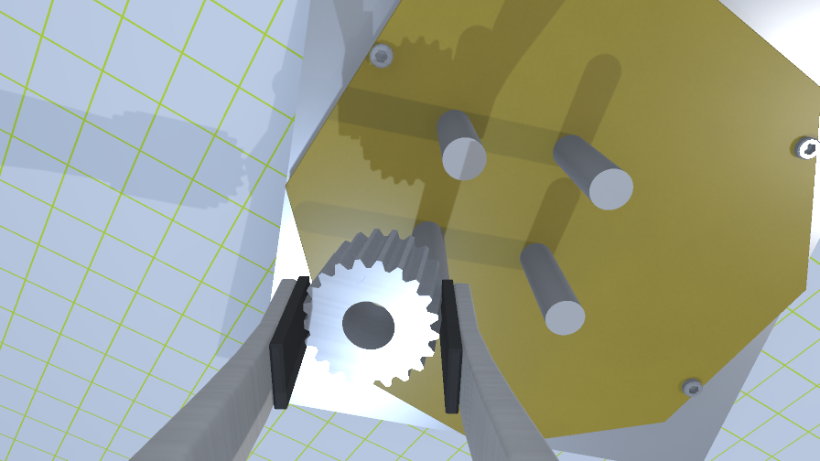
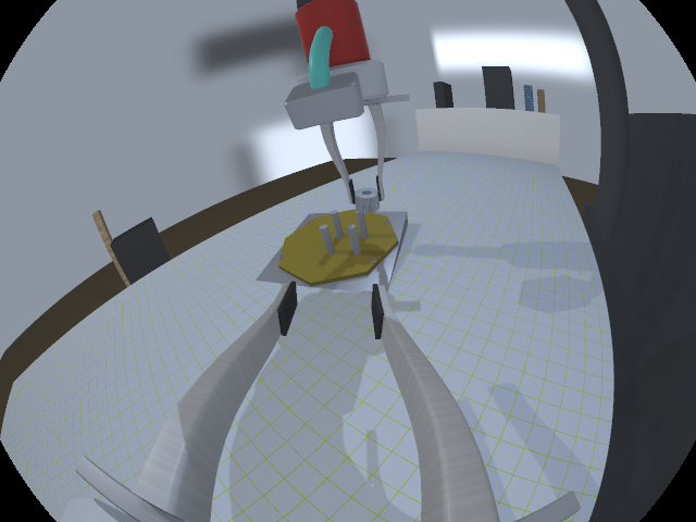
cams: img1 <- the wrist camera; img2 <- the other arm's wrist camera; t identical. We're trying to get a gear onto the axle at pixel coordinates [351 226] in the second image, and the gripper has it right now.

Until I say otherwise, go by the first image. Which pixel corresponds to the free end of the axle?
(464, 159)

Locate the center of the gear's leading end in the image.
(385, 286)

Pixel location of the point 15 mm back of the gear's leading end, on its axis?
(371, 317)

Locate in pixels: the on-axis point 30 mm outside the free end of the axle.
(480, 206)

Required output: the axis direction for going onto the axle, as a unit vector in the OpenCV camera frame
[0.01, -0.37, 0.93]

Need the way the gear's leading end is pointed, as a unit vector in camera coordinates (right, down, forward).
[0.13, -0.30, 0.94]

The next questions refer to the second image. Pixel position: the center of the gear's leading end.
(367, 207)

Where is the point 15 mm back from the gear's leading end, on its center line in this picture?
(366, 195)

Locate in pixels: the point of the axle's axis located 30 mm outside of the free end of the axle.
(345, 200)

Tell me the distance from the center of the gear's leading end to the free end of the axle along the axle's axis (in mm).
6.3 mm

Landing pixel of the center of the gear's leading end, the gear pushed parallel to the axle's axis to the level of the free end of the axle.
(368, 212)

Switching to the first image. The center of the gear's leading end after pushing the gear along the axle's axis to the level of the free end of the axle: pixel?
(386, 273)

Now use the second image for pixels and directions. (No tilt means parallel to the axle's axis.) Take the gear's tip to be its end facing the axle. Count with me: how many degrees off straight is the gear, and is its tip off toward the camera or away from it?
4.9 degrees, away from the camera.

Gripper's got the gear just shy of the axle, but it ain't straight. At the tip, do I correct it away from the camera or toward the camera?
Toward

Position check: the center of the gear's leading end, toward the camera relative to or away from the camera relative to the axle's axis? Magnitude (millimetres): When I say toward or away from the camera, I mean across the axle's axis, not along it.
Away, 23.5 mm

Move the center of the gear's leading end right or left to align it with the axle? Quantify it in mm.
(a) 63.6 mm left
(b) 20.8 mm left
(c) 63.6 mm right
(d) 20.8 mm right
b

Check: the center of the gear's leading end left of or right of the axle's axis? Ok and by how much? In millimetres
Right, 20.8 mm

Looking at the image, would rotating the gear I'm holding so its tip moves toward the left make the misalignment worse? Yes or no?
Yes

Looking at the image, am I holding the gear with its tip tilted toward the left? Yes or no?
Yes
